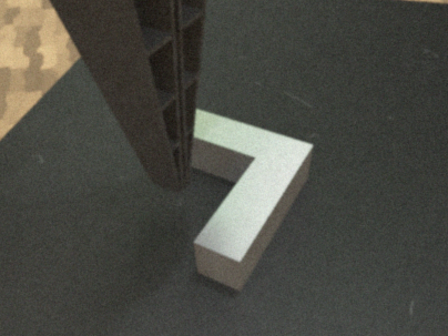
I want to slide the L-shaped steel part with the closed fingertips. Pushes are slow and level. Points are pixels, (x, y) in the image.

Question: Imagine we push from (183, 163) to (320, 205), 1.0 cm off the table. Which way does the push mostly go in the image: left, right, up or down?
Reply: right

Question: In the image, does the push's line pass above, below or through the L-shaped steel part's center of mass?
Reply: Through it

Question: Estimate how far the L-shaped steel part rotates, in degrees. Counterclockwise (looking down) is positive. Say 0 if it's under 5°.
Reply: 0
